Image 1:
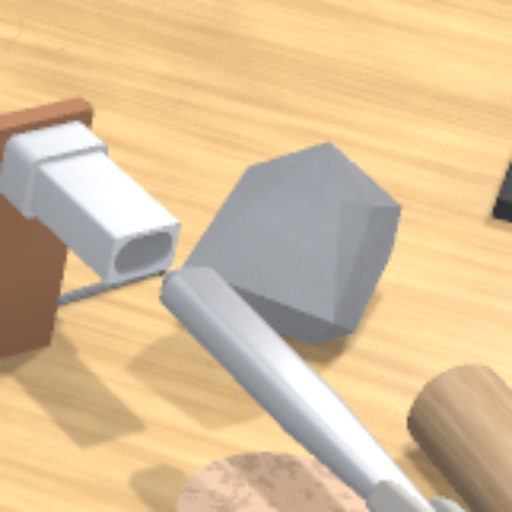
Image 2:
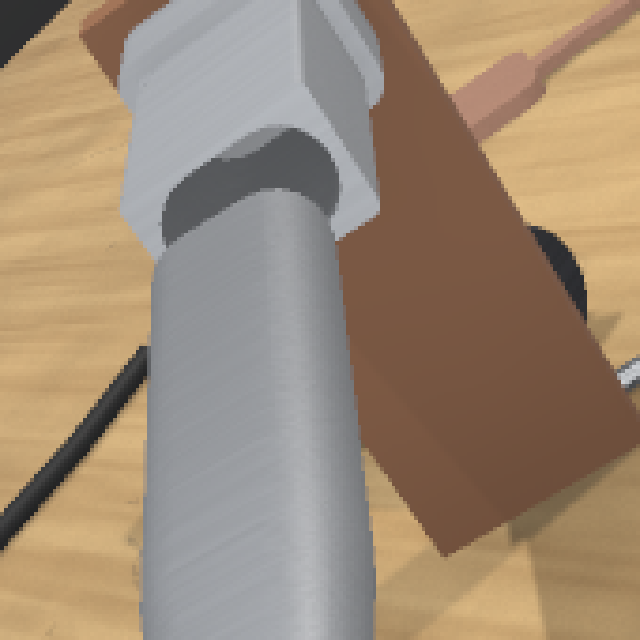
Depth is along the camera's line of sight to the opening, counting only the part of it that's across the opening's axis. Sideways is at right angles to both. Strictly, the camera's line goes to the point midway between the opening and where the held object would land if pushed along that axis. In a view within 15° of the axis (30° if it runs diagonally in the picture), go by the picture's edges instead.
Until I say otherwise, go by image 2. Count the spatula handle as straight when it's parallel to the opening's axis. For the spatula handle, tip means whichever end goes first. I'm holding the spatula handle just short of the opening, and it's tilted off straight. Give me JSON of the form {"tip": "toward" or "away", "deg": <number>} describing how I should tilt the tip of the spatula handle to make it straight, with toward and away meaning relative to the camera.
{"tip": "away", "deg": 2}
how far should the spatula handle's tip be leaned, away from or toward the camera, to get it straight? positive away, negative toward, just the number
+2°
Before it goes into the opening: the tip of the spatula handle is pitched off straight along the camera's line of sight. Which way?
Toward the lens
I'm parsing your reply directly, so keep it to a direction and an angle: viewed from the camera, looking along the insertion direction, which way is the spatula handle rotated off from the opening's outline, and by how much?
clockwise 2°
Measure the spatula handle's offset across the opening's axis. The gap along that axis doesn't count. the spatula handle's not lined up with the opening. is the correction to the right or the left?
to the right
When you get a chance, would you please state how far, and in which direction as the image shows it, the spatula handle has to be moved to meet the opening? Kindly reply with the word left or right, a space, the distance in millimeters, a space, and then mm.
right 0.6 mm
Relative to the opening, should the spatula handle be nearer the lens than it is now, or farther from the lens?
Farther
